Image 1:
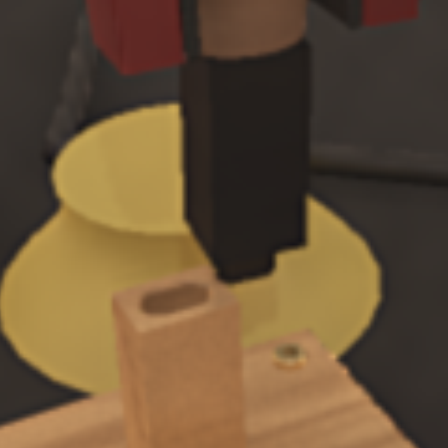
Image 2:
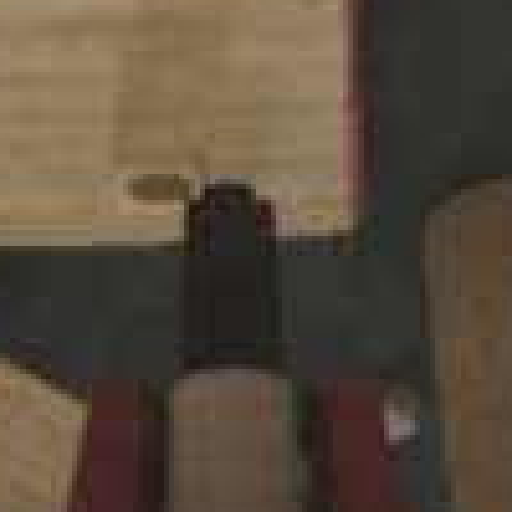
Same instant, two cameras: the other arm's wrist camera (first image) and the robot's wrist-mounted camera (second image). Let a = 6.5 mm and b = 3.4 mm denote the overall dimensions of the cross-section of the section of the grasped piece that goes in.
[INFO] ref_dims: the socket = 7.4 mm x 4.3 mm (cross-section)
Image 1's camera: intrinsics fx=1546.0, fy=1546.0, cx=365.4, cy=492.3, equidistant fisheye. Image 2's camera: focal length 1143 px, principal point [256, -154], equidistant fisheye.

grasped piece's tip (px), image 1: [245, 272]
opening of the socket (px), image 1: [174, 297]
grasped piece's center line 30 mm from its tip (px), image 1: [244, 11]
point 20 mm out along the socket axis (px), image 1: [163, 125]
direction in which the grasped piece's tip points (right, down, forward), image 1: [-0.04, 0.71, 0.70]
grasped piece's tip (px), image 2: [228, 192]
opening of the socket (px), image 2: [161, 189]
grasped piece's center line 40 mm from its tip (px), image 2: [234, 499]
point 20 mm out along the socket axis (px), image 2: [154, 321]
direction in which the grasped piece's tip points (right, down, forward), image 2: [-0.03, -0.50, 0.86]
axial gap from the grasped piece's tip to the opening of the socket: 0.7 mm
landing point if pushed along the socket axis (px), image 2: [228, 187]
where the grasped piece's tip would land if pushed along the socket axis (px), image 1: [245, 278]

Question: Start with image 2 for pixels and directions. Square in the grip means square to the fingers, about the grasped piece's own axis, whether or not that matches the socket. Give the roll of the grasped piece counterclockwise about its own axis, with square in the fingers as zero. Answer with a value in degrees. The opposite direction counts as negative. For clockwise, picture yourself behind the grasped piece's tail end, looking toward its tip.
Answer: 0

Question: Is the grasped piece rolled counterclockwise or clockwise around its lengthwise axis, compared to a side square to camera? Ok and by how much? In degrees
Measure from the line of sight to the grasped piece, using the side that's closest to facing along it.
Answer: Unclear from this view: somewhere between 24° clockwise and 7° counterclockwise. A closer look or another angle would help.

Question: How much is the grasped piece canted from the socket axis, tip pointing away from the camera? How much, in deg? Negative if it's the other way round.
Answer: -3
